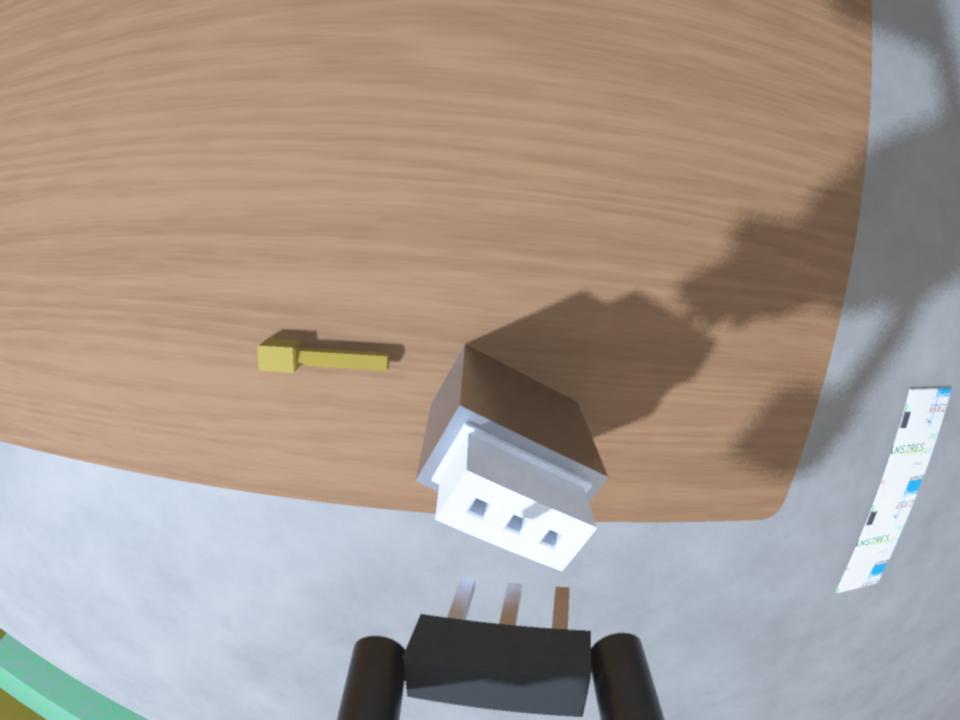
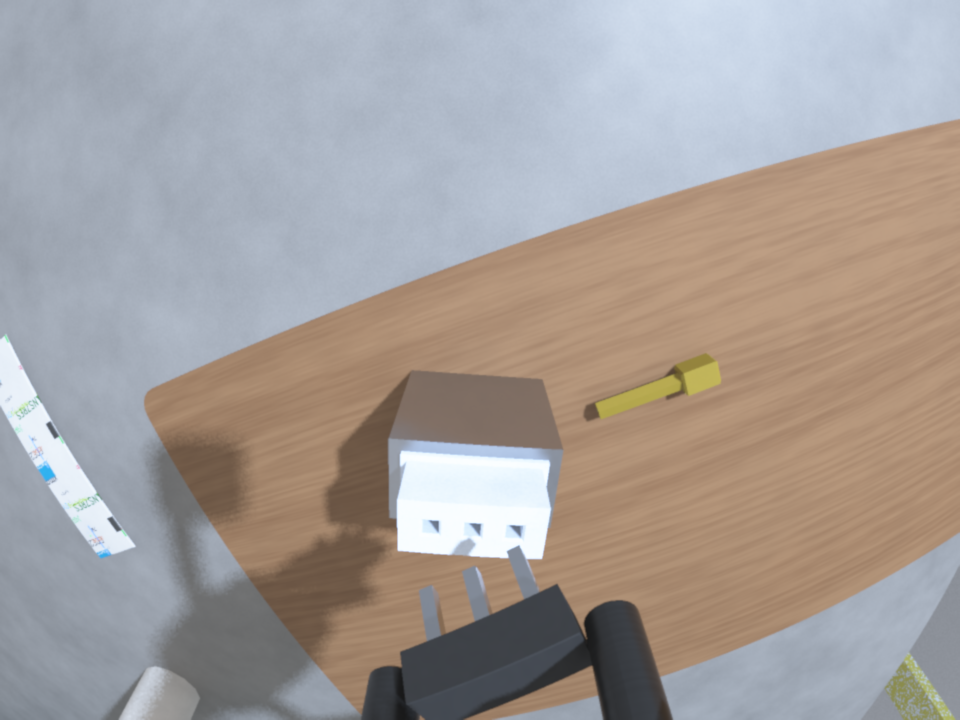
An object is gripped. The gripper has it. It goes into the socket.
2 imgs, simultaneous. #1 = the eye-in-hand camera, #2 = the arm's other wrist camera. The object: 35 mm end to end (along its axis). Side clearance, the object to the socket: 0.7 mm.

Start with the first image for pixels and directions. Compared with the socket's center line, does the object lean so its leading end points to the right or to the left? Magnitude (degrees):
right, 9.0°
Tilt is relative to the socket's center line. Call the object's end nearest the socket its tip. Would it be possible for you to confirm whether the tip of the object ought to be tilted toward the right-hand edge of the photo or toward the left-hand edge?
It ought to be tilted toward the left-hand edge.
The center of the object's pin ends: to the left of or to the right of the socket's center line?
left
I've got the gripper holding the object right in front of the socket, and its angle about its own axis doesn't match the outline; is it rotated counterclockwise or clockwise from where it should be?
It's rotated 28.6° counterclockwise from where it should be.
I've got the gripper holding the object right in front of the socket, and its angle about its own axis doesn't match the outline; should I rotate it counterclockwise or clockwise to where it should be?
Rotate it 28.6° clockwise.
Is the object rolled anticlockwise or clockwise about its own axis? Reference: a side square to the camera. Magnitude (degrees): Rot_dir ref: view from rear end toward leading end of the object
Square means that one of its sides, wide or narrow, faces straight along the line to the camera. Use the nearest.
anticlockwise, 5.8°
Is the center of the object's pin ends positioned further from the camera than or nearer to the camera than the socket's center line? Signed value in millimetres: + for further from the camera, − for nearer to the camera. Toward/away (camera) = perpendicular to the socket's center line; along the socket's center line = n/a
3.5
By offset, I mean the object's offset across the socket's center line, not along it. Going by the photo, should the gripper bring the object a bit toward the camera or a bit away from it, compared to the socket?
A bit toward the camera, 3.5 mm.
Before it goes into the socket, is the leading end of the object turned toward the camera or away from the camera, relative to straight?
away
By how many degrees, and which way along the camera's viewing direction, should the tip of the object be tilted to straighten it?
6.7° toward the camera
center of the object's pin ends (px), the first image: [514, 588]
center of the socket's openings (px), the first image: [517, 524]
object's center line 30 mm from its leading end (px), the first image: [497, 673]
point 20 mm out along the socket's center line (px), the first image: [522, 571]
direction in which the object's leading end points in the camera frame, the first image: [0.17, -0.23, 0.96]
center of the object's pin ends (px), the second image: [471, 572]
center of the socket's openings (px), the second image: [472, 531]
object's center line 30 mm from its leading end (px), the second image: [498, 667]
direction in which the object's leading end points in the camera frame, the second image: [-0.19, -0.34, 0.92]
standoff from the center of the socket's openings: 22.5 mm
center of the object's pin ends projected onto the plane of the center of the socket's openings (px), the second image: [472, 519]
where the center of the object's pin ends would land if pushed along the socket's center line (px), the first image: [510, 535]
